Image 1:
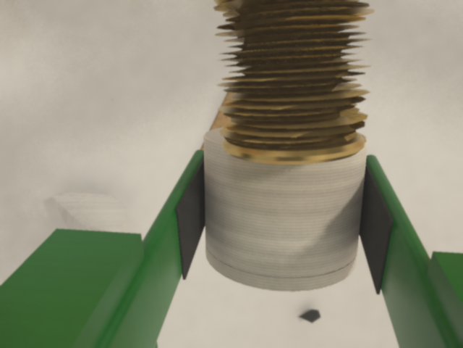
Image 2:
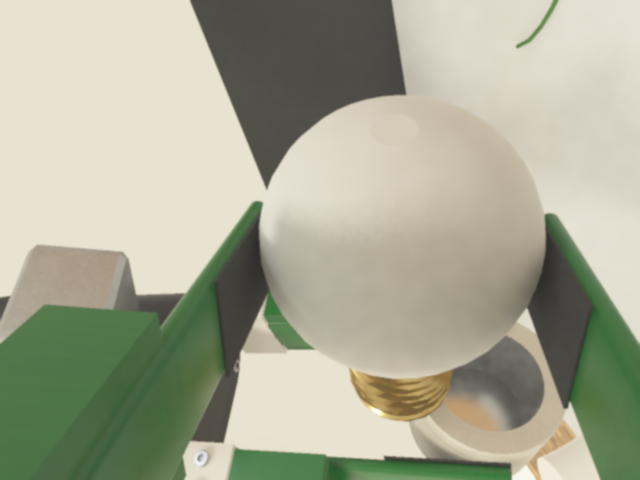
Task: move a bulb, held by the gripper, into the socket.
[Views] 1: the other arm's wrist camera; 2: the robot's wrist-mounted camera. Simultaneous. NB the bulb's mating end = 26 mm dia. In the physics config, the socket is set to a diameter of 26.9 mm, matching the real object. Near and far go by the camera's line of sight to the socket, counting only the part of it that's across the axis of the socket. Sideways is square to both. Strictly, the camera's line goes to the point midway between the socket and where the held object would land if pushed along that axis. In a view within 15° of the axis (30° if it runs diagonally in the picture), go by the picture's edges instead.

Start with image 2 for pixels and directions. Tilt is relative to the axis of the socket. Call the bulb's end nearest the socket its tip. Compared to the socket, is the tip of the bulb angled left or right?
Right.
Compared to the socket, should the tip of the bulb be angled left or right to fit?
Left.
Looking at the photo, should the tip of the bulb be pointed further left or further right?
It should be pointed further left.
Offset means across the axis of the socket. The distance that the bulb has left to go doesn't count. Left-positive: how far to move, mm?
-21.3 mm
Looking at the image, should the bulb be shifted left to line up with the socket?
No
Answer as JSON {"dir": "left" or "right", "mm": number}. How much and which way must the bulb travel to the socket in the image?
{"dir": "right", "mm": 21.3}
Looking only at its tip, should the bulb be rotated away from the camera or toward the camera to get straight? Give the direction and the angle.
Away from the camera, 2°
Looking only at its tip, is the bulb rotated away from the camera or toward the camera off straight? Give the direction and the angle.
Toward the camera, 2°
